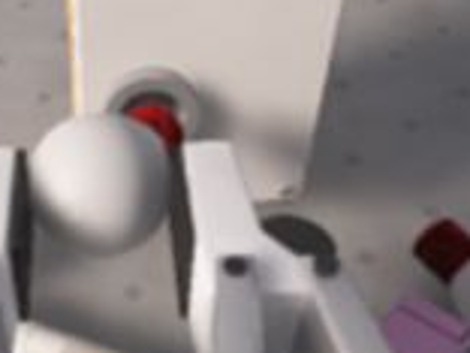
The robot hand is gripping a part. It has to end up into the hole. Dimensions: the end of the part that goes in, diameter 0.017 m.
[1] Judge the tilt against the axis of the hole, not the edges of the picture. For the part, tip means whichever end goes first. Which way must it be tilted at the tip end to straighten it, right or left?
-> left
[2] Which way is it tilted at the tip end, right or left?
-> right
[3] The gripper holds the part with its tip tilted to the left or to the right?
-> The tip is tilted to the right.
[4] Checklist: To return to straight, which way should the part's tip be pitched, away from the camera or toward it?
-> The tip should be pitched 24° toward the camera.
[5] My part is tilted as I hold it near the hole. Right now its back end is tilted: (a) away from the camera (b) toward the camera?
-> b
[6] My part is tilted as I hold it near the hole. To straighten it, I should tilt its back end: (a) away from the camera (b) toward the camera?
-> a
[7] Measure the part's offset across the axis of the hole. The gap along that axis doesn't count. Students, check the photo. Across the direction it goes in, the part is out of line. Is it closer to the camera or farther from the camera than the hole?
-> Closer
